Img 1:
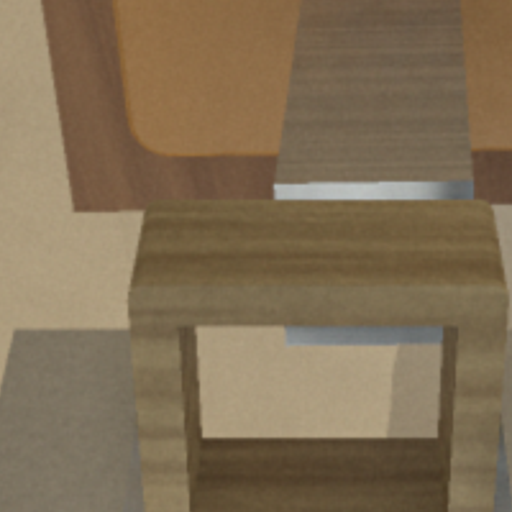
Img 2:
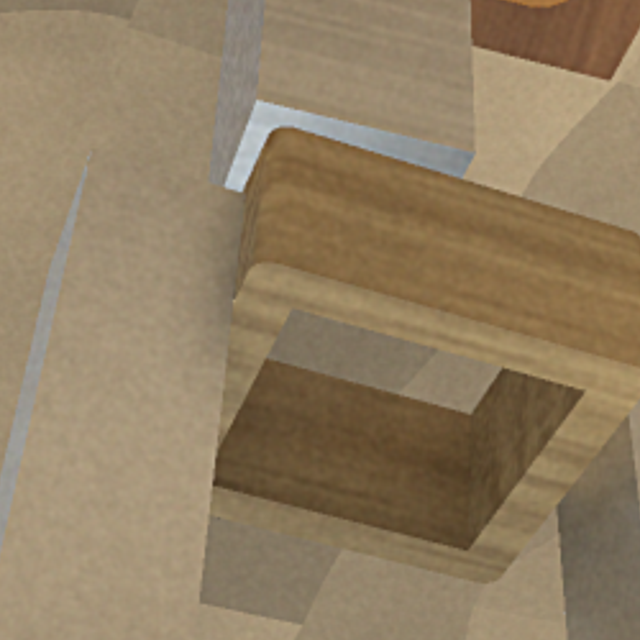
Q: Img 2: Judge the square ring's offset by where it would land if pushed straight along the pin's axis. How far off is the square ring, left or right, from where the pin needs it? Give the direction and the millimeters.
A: 4 mm right
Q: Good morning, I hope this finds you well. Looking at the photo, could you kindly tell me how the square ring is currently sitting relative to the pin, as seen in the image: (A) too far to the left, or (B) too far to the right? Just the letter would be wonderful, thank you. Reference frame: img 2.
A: B
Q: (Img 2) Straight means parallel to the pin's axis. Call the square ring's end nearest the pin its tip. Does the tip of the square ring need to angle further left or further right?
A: Further left
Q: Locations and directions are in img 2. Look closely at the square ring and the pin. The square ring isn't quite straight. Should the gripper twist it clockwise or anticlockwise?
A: anticlockwise
